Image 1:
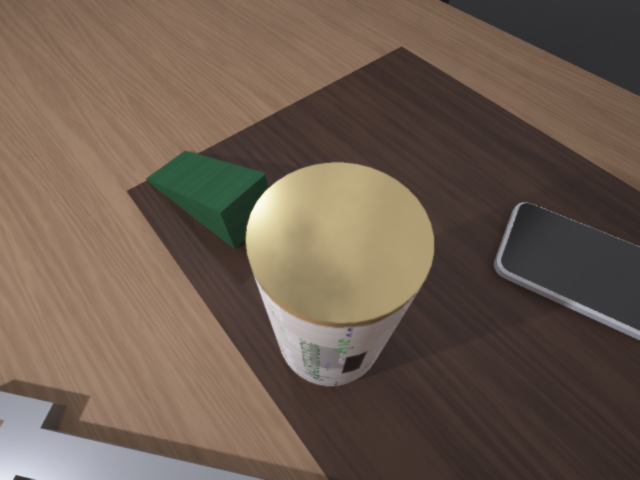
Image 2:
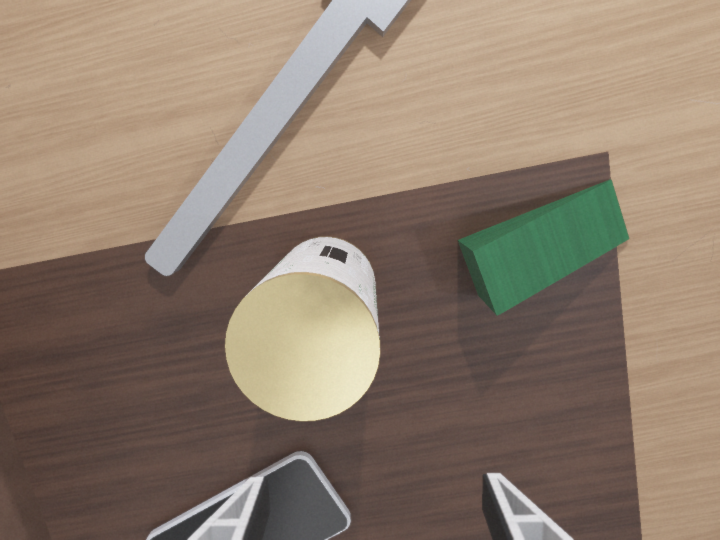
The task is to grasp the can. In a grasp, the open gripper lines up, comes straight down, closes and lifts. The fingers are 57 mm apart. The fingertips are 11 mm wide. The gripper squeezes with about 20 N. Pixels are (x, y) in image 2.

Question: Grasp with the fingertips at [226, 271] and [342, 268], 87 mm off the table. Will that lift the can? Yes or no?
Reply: No

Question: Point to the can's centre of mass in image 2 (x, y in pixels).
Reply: [317, 309]
